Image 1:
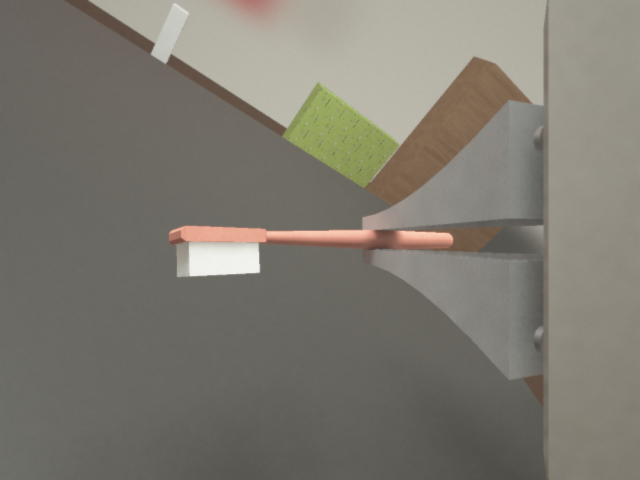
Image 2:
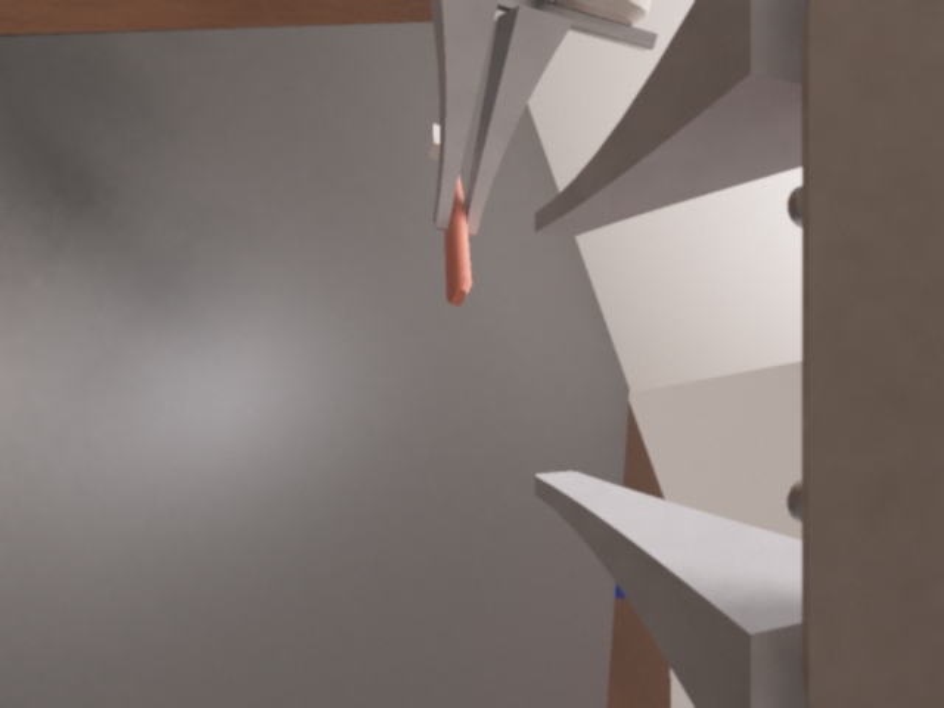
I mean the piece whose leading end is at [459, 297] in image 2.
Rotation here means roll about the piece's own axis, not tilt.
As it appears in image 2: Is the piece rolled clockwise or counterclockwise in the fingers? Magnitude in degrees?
clockwise, 6 degrees
